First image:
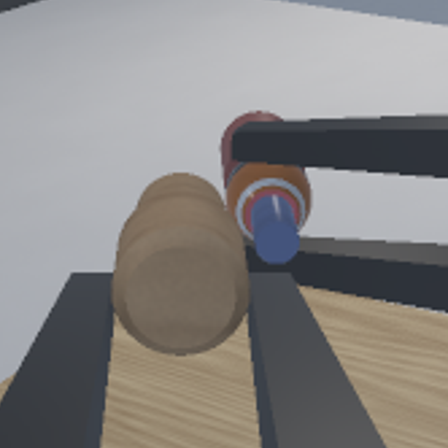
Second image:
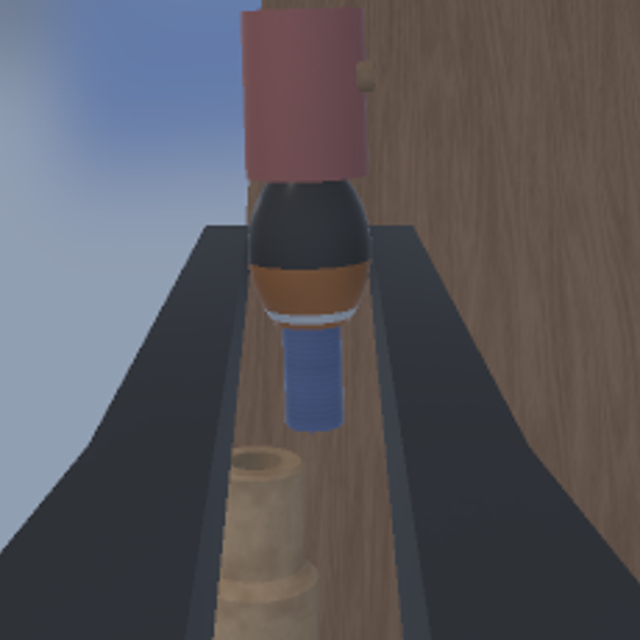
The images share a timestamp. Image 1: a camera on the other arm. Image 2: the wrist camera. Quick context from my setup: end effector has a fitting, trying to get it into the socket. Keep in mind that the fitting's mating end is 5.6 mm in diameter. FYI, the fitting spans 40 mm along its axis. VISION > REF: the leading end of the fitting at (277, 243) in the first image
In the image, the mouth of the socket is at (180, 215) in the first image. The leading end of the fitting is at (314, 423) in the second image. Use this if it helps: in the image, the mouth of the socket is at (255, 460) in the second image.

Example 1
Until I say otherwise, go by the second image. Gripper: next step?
Move the fitting 6 mm left and 12 mm farther from the camera. Then slide it straight in.
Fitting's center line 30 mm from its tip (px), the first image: (262, 167)
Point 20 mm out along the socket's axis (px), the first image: (180, 167)
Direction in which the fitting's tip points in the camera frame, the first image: [0.00, 0.33, -0.94]
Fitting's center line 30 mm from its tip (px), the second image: (305, 113)
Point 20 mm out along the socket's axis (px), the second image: (255, 274)
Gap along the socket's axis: 8 mm
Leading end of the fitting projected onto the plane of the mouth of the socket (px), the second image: (314, 501)
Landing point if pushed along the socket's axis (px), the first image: (282, 265)
